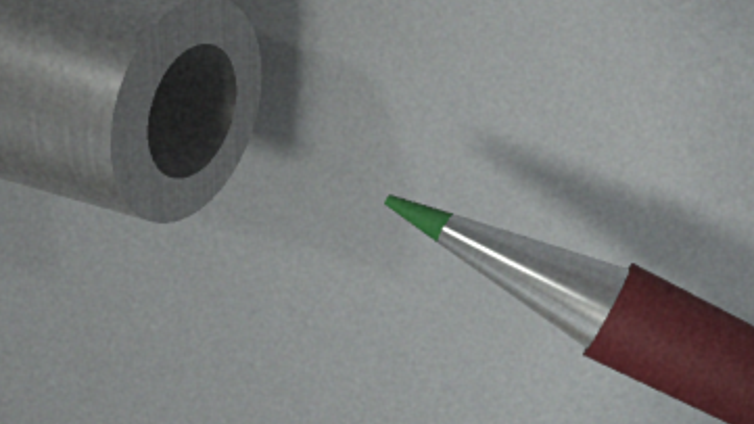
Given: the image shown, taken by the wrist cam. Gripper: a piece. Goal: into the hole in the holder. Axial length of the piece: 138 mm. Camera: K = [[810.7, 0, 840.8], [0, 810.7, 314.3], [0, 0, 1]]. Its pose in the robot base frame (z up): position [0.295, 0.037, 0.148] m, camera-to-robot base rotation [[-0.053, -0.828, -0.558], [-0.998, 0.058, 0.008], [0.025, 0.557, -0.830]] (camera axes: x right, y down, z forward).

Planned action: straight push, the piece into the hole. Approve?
No. Tilt the piece's rear end 10° up in the image and 5° toward the camera, pivoting on its leading end. Move the piece 3.8 mm up in the image and 4.5 mm away from the camera. Then push it straight in.
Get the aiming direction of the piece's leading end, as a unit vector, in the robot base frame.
[0.59, 0.81, -0.02]
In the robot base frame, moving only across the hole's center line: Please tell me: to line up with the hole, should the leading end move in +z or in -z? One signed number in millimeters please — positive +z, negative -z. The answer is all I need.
-5.8
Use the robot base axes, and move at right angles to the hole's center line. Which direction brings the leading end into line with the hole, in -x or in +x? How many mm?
+x, 0.7 mm
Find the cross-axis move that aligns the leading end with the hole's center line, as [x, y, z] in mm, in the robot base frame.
[0.7, -0.3, -5.8]
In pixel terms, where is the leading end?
[387, 199]
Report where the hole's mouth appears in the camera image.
[195, 112]
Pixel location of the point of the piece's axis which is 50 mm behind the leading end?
[688, 348]
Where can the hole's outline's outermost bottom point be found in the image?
[173, 178]
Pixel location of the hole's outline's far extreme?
[231, 124]
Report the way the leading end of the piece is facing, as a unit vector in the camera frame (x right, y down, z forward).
[-0.84, -0.46, -0.30]
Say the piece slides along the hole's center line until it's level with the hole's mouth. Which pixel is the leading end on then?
[169, 131]
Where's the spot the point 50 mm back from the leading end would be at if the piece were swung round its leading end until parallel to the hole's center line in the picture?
[711, 300]
